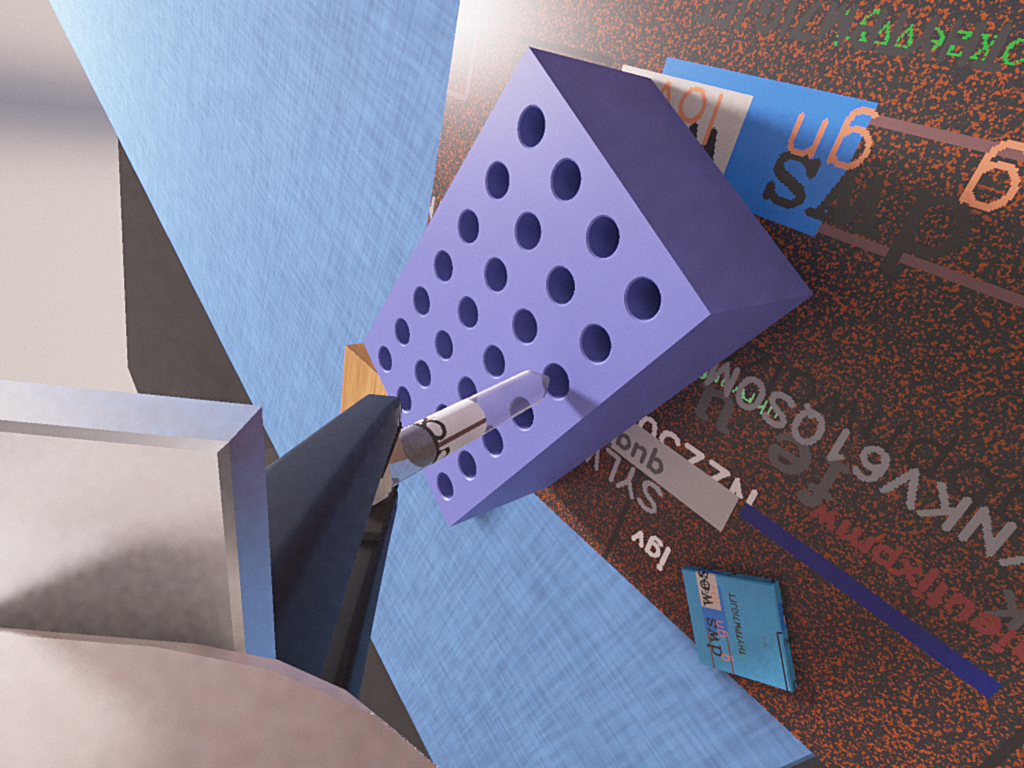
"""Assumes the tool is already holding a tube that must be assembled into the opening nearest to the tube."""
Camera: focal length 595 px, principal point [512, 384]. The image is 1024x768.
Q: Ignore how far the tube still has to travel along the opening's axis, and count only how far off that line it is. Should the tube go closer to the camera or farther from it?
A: Closer
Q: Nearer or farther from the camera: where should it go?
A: nearer
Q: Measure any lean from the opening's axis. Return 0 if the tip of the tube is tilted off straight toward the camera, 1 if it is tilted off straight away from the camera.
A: 1
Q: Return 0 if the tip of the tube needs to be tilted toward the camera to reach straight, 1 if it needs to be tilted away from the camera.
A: 0
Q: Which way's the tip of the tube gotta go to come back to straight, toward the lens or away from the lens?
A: Toward
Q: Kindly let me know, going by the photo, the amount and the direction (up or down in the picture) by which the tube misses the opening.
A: Up, 1.6 mm
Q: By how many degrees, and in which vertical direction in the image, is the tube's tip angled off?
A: 8° up
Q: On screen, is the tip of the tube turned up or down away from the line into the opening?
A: up
